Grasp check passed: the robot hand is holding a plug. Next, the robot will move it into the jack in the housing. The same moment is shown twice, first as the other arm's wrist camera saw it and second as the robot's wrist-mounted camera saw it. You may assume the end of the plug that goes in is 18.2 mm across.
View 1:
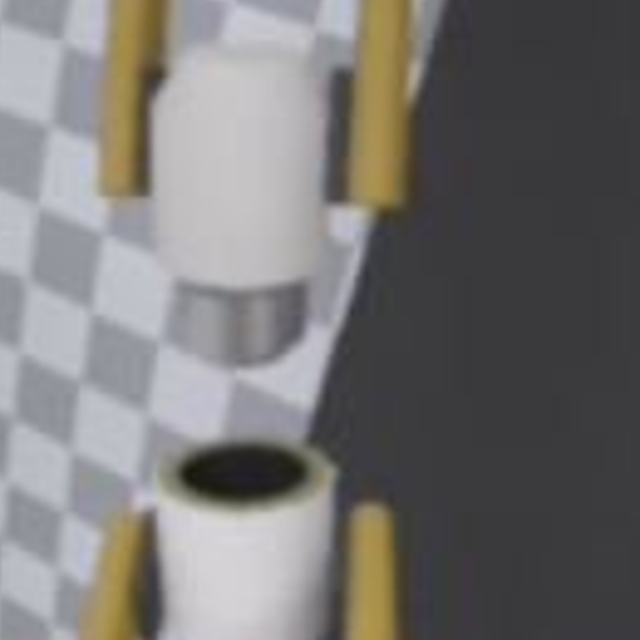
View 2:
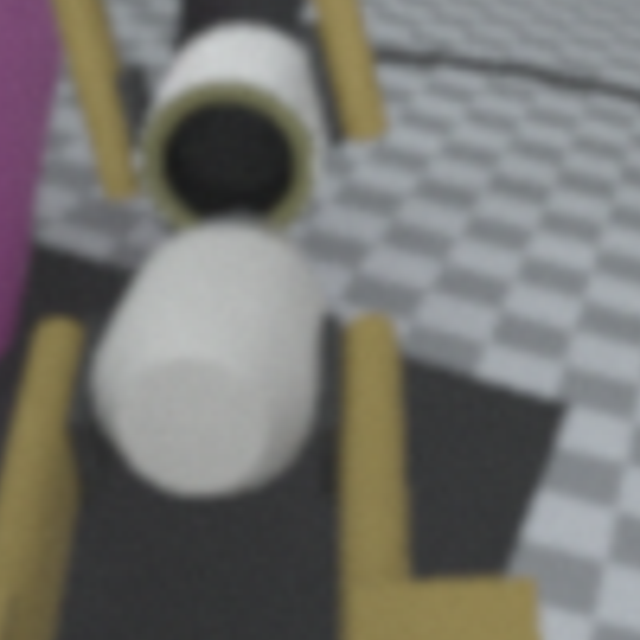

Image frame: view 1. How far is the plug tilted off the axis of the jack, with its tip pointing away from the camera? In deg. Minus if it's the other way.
5

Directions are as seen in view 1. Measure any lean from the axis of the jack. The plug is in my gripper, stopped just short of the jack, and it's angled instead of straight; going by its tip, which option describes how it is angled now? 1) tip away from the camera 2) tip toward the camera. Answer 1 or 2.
1

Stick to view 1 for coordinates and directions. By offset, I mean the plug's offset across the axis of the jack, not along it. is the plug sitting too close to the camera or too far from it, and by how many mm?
too far from the camera, 9.9 mm

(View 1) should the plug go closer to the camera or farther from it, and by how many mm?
closer to the camera, 9.9 mm
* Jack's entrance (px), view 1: (243, 471)
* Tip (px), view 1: (242, 348)
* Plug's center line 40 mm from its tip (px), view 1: (243, 64)
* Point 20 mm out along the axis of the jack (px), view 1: (240, 333)
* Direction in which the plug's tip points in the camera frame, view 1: [-0.05, 0.88, 0.47]
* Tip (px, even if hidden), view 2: (244, 276)
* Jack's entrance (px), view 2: (228, 164)
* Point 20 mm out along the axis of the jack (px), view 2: (211, 226)
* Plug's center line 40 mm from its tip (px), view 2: (193, 420)
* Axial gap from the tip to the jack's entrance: 14.4 mm
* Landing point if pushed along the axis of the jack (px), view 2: (254, 229)
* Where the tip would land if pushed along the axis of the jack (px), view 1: (244, 441)
